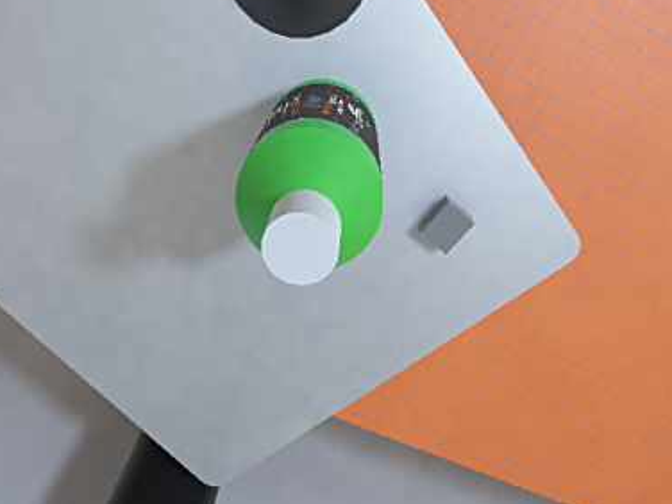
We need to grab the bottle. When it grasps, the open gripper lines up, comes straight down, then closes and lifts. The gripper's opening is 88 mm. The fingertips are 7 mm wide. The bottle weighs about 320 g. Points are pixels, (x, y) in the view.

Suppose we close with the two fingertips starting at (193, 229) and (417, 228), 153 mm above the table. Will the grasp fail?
No
